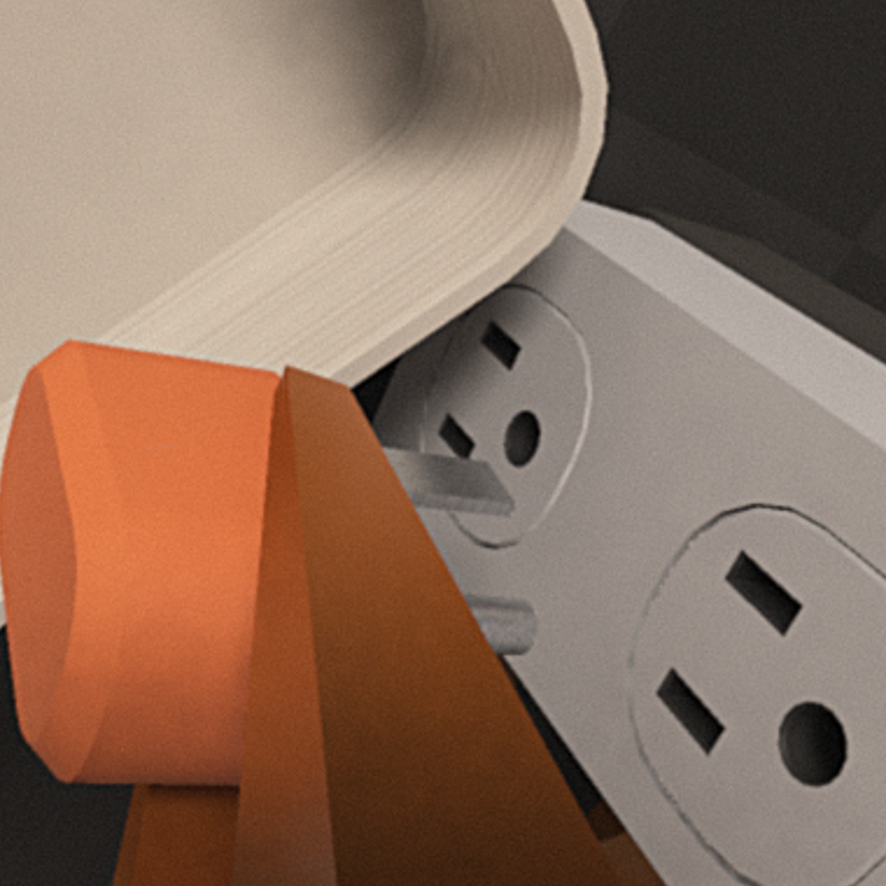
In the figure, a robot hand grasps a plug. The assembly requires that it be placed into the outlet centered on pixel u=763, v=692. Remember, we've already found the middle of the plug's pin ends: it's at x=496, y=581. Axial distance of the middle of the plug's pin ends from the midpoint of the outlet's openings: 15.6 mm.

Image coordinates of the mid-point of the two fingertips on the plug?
x=253, y=504
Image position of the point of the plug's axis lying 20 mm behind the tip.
x=290, y=562
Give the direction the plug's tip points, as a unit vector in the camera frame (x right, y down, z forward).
[0.92, 0.13, 0.37]
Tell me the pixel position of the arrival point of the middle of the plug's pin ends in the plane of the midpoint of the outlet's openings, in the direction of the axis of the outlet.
x=632, y=600
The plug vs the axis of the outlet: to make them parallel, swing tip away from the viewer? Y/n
Yes
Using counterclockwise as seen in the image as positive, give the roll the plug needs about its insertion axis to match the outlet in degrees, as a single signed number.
5.1
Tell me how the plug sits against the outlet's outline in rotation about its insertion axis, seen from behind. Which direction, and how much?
Clockwise, 5.1 degrees
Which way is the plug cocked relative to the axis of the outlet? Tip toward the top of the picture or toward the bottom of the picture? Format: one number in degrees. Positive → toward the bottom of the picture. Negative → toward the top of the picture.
-2.4
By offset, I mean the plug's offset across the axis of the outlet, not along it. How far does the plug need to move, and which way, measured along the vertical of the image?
6.5 mm toward the bottom
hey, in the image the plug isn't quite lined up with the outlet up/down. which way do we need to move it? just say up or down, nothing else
down
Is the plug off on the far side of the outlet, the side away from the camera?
Yes
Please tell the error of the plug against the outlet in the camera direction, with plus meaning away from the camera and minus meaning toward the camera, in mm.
+15.8 mm
